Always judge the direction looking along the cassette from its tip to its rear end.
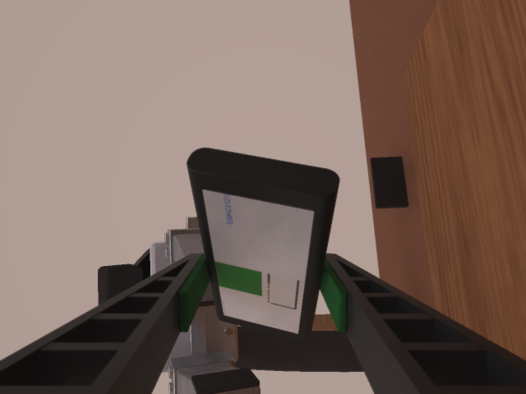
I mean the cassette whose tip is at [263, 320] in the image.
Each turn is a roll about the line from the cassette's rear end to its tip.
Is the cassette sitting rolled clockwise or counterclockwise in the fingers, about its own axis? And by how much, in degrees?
15° counterclockwise

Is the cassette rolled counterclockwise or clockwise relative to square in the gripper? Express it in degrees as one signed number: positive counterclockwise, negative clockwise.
15
